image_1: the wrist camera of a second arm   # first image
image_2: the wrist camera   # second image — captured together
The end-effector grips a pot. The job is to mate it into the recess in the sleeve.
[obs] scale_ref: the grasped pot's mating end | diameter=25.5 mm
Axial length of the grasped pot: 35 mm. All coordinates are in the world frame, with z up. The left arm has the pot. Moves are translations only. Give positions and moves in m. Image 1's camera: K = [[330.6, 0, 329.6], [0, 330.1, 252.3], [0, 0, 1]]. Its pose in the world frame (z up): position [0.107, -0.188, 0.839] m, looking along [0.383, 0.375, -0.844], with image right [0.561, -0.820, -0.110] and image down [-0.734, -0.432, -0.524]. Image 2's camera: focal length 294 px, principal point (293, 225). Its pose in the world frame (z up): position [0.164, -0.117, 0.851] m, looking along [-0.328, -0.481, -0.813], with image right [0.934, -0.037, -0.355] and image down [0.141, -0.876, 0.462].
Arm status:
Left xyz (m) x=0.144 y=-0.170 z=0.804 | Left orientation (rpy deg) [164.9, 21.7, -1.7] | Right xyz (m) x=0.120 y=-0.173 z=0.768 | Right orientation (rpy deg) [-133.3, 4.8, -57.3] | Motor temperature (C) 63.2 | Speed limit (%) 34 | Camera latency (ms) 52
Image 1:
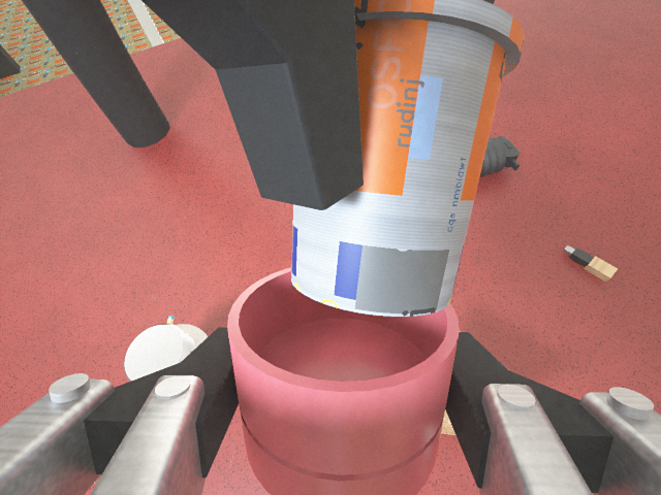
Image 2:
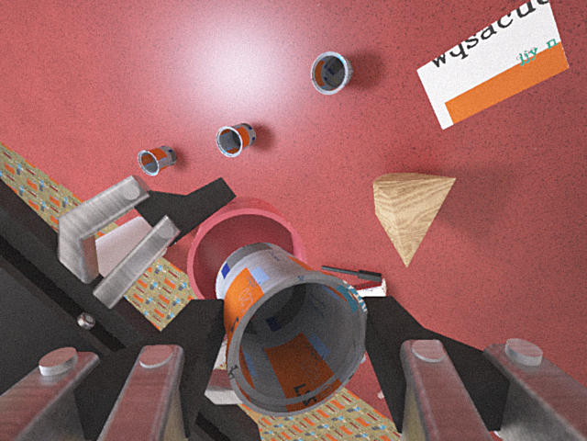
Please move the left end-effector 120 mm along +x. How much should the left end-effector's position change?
x=0.120 y=0.000 z=0.000

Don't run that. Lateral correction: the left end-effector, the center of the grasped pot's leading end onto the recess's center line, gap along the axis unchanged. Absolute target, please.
x=0.142 y=-0.166 z=0.804
